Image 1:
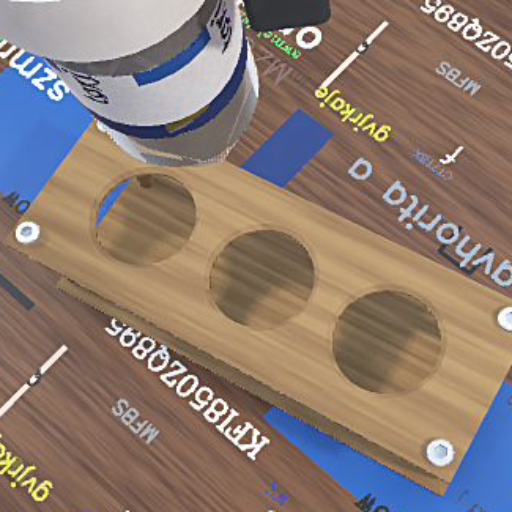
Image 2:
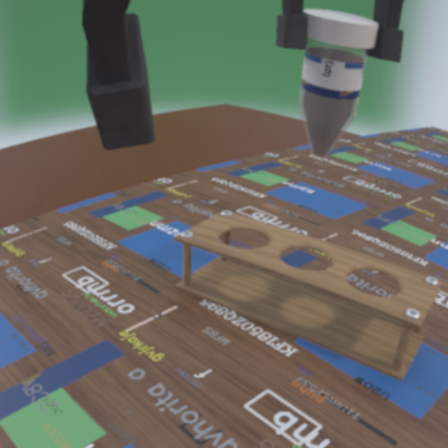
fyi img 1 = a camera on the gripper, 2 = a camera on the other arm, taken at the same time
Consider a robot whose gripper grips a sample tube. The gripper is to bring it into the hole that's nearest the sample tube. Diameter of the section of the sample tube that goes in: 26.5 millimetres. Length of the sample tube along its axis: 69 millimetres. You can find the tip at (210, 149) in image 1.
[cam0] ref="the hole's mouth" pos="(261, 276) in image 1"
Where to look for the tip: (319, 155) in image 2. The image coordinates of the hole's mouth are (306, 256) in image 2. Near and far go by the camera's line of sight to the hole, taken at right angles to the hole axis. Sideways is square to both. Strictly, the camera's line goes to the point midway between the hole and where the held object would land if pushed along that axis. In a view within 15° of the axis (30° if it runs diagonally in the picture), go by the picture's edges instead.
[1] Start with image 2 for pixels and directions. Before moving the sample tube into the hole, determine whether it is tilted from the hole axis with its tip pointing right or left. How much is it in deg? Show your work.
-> Tip at (319, 155)
50 mm back along its center line: (335, 57)
If it were straight, that would be at (328, 53)
The difference has a component of 6.4 px right
At about 2.27 px/mm, that's 6.4 / 2.27 = 2.8 mm
Its back end leans asin(2.8 / 50) = 3° that way, so its tip points left
=> Left, 3°
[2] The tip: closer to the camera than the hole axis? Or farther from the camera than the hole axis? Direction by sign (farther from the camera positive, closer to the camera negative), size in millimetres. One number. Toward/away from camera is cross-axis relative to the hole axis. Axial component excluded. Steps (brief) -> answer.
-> Image 2: tip at (319, 155), hole at (306, 256)
Image 1: tip at (210, 149), hole at (261, 276)
Let g be the gap along the axis, d the offset away from image 2's camera, and s the offset to the right in image 2
s ≈ 0.1 mm
In image 2 it looks 50.2 mm out along the axis: 0.9 g + 0.44 d = 50.2
In image 1 it looks 25.9 mm out along the axis: 0.44 g + 0.76 d - 0.48 s = 25.9
Solving: g = 54.5 mm, d = 2.6 mm
=> +2.6
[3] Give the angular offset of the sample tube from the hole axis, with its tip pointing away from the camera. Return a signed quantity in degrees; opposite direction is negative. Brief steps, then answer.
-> If it were straight, the sample tube would be seen about 76° from end-on
It's seen about 66° from end-on
Its back end leans 76 - 66 = 10° closer to the camera, so its tip points farther from the camera
=> +10
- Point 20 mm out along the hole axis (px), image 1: (245, 242)
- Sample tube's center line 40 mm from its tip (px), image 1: (143, 27)
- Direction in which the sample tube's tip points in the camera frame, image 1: [0.00, 0.10, 1.00]
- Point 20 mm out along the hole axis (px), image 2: (311, 221)
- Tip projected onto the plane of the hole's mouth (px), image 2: (307, 254)
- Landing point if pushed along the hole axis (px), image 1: (263, 267)
